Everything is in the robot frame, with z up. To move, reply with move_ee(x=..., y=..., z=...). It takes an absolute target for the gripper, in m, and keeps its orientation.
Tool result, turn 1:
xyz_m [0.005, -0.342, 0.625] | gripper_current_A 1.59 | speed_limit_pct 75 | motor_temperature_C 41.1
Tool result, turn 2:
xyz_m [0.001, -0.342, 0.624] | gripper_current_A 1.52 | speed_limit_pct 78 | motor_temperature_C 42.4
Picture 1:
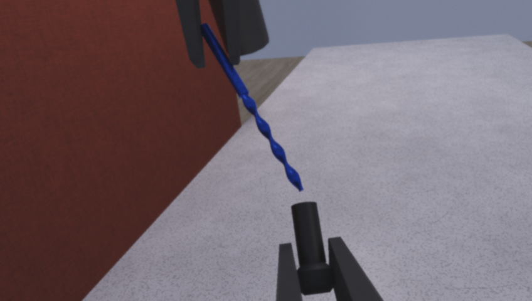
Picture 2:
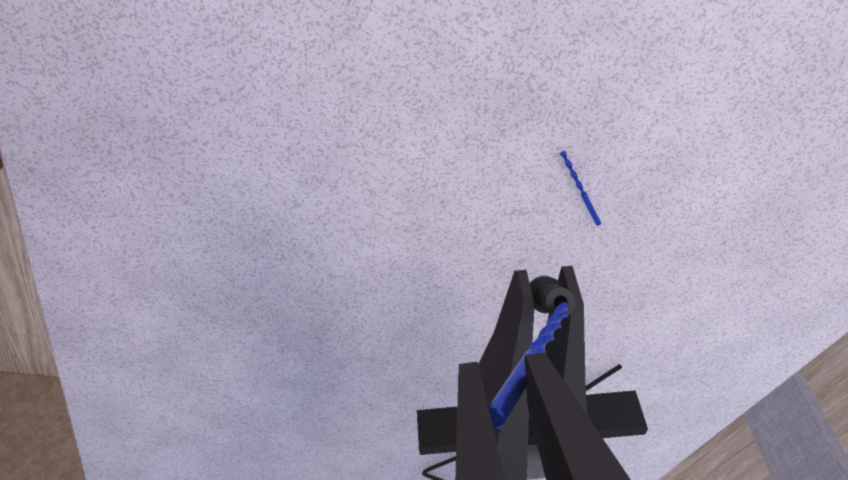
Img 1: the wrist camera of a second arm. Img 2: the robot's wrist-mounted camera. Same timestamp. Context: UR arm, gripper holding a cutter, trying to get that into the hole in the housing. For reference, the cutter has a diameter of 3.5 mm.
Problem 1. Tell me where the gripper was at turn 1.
[0.005, -0.342, 0.625]

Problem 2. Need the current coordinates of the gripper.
[0.001, -0.342, 0.624]
